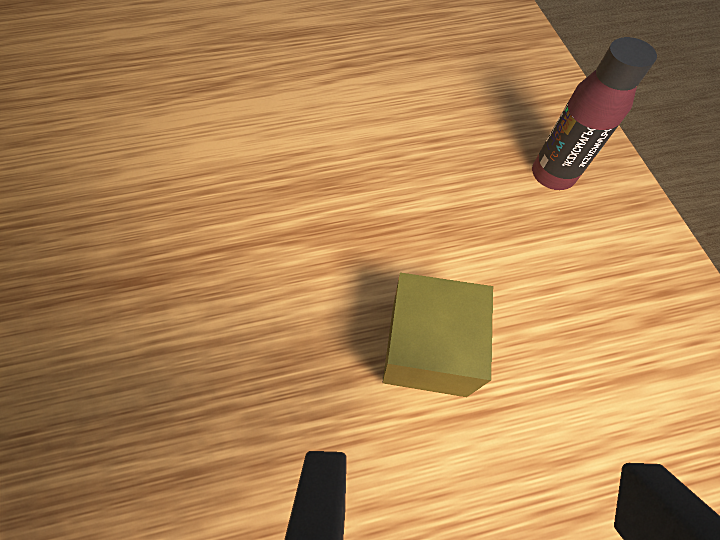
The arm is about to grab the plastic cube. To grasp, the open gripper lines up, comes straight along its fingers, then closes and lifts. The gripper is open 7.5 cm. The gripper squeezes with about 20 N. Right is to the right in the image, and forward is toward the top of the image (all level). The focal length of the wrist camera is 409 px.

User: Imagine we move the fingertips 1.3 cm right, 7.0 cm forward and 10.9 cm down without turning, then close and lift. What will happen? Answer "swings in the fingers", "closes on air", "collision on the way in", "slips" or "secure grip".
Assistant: secure grip
